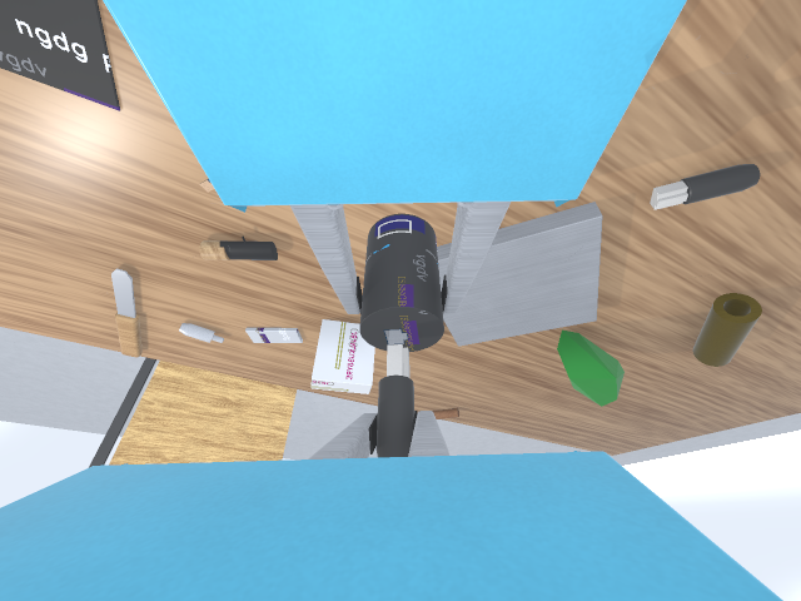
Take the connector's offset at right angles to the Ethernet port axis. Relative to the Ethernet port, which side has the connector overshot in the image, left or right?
Right
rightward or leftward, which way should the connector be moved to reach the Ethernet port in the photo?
leftward
